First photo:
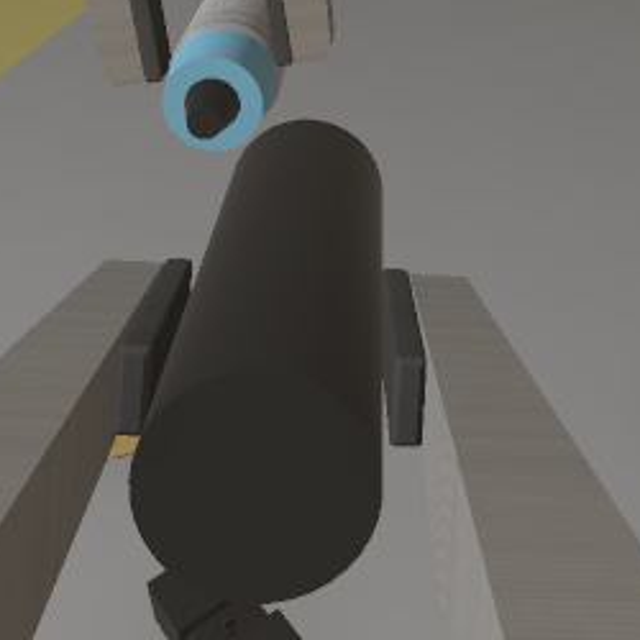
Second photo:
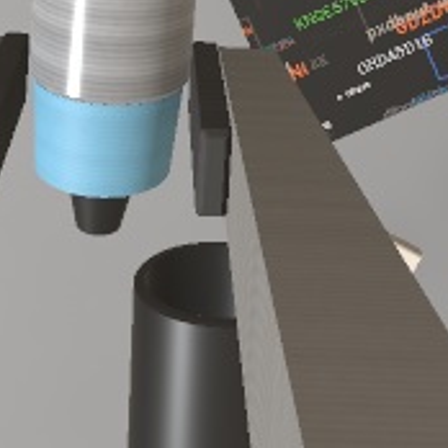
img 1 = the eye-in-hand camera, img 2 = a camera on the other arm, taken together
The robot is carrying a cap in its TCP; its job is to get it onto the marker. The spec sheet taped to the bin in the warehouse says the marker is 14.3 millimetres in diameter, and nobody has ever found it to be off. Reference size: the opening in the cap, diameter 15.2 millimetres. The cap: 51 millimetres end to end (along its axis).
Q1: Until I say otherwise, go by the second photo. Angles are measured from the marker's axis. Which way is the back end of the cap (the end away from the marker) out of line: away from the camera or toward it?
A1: Toward it
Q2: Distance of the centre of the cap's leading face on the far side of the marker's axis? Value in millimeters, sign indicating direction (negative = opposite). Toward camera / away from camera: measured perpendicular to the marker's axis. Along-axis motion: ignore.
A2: 7
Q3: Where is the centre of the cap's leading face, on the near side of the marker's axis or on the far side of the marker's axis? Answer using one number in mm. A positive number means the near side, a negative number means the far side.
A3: -7
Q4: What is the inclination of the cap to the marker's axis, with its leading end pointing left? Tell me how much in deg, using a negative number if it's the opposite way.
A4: 2
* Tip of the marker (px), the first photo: (203, 123)
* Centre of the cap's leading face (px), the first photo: (306, 191)
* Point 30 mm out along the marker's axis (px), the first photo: (144, 258)
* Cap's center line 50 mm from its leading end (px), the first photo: (257, 483)
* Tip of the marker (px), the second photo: (98, 223)
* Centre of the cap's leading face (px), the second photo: (219, 279)
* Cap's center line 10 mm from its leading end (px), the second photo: (215, 380)
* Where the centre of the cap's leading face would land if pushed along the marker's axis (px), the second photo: (225, 198)
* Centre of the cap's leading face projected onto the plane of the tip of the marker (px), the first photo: (313, 158)
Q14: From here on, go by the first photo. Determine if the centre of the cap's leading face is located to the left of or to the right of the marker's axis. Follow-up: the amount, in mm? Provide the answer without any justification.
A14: Right, 14 mm
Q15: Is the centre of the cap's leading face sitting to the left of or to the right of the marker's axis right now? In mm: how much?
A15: Right, 14 mm
